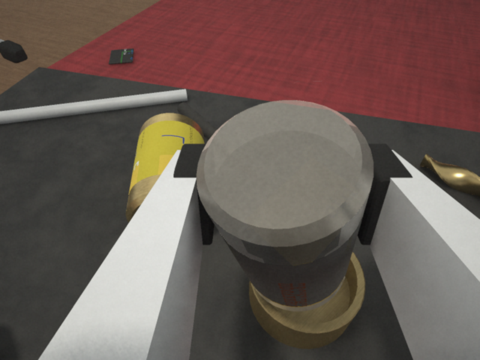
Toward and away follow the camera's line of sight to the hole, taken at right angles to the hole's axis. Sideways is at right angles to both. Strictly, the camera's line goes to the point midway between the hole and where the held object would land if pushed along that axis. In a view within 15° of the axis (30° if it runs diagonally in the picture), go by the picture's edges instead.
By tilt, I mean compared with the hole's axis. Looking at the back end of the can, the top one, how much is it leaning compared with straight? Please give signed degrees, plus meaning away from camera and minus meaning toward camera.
-13°

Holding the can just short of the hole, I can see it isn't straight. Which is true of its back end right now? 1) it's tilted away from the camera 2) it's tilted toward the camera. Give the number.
2

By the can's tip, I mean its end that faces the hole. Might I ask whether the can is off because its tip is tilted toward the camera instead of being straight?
No

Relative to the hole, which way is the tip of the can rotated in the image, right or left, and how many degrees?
Right, 6 degrees

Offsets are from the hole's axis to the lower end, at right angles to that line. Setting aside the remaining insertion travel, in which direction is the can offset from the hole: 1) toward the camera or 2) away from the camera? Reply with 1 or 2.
1

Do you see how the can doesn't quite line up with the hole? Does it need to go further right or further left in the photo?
It needs to go further right.

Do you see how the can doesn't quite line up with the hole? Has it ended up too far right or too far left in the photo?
It's ended up too far left.
